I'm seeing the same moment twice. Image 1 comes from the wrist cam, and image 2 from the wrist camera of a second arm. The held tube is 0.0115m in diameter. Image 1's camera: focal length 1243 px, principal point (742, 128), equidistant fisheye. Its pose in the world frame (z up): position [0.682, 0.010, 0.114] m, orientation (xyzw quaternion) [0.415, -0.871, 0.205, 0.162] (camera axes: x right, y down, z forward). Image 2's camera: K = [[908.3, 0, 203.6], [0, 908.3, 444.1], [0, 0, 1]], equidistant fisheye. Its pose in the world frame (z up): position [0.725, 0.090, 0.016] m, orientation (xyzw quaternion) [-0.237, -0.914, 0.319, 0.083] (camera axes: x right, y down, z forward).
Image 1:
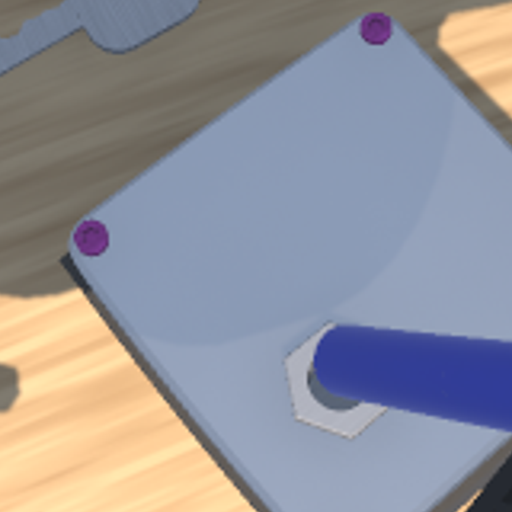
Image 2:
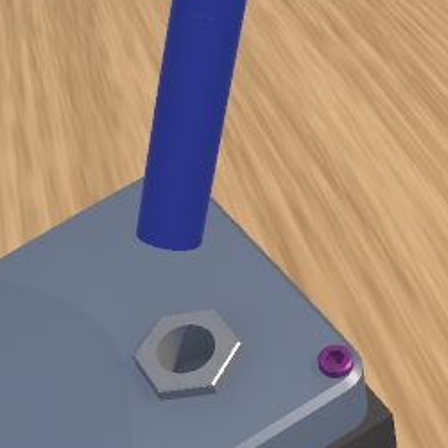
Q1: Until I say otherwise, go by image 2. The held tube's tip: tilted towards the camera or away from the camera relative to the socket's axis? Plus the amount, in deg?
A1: towards, 18°
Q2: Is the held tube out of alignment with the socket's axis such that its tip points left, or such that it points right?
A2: left
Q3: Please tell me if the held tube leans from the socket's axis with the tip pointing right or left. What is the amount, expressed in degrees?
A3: left, 27°
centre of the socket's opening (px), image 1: (339, 378)
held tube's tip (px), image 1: (346, 360)
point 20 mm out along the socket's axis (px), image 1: (338, 351)
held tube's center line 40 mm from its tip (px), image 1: (484, 382)
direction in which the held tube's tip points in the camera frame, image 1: [-0.71, 0.08, 0.70]
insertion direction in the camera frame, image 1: [-0.29, 0.41, 0.87]
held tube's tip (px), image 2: (169, 237)
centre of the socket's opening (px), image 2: (185, 348)
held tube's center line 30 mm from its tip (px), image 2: (197, 67)
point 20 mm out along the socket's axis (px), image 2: (160, 282)
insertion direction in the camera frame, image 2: [0.21, 0.51, 0.83]
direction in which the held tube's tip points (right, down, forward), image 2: [-0.17, 0.81, 0.56]
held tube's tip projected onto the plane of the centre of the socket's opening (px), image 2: (206, 343)
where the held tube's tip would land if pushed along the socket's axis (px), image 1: (347, 400)
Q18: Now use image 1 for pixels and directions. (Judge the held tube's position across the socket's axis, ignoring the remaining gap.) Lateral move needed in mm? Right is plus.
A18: -1.7 mm
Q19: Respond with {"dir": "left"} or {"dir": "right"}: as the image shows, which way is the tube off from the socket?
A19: {"dir": "right"}
